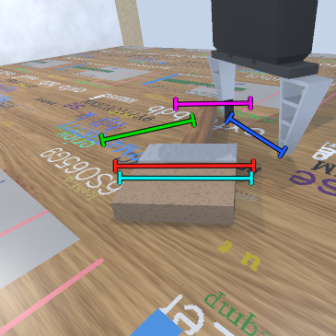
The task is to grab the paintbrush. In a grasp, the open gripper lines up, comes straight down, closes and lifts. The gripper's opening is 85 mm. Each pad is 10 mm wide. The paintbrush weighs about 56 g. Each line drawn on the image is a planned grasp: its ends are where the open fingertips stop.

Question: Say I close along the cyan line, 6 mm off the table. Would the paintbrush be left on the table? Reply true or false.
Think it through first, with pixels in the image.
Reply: Open fingertips: [119, 178] and [251, 178]
Way in: clear.
The fingers overlap it by 6 mm from their tips.
Width at the pads: 65 mm
Once gripped, the pads press on it head-on.
Weight: about 56 g
Center of mass: [192, 153], 33 mm horizontally from the middle of where it's gripped
The pads can hold that.
Answer: false
